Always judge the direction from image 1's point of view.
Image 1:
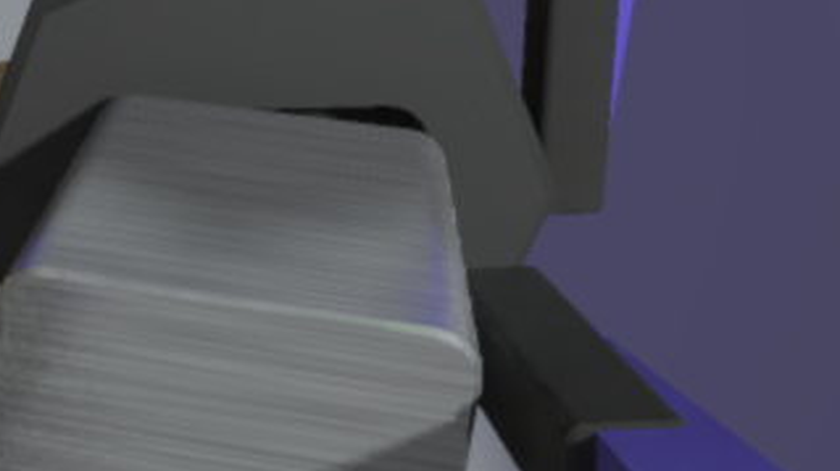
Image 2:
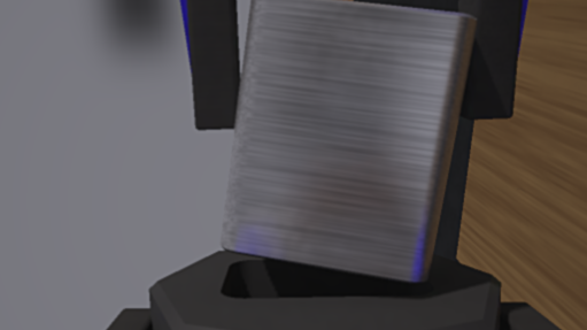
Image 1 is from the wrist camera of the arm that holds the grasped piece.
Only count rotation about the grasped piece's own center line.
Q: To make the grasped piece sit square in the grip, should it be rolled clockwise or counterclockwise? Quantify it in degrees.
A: 7.5° counterclockwise
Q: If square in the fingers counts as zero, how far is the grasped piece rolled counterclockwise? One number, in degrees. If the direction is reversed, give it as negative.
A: -7.5
